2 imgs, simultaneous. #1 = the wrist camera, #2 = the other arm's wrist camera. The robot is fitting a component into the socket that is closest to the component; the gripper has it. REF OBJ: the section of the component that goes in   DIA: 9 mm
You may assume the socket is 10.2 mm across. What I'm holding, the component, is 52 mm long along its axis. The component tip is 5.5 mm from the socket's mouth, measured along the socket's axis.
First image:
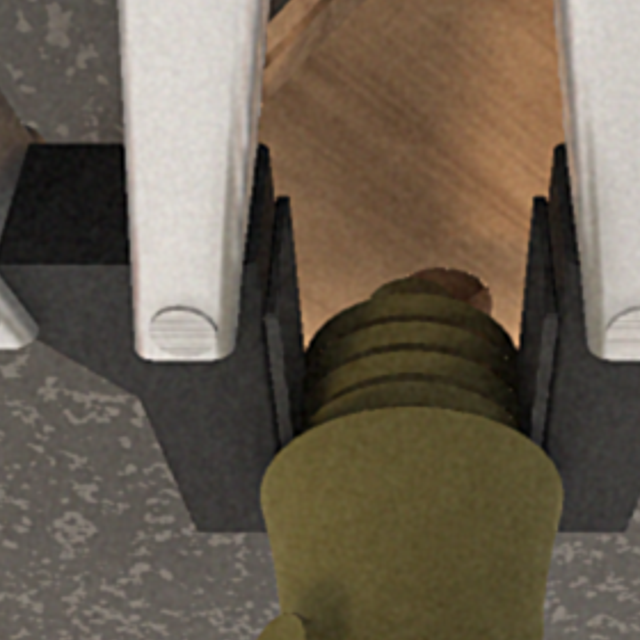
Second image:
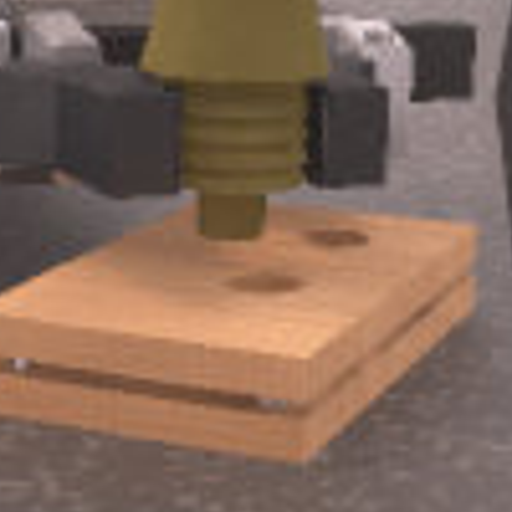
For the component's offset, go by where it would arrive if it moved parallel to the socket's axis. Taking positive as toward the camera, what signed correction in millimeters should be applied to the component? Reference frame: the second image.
+3.7 mm
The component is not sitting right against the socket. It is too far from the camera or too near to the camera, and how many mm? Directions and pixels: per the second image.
Too far from the camera, by 3.7 mm.
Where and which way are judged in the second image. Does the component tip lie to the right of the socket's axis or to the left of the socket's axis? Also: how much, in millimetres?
4.5 mm left
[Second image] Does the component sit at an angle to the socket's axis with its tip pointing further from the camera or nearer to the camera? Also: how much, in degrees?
0°
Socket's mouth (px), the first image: (440, 307)
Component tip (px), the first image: (411, 311)
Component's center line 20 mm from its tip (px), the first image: (411, 484)
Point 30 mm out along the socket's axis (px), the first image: (442, 563)
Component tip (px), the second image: (230, 234)
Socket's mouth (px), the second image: (263, 282)
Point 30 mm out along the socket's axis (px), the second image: (269, 53)
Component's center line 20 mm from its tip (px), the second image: (235, 83)
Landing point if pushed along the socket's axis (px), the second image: (229, 274)
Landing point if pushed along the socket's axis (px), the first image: (412, 269)
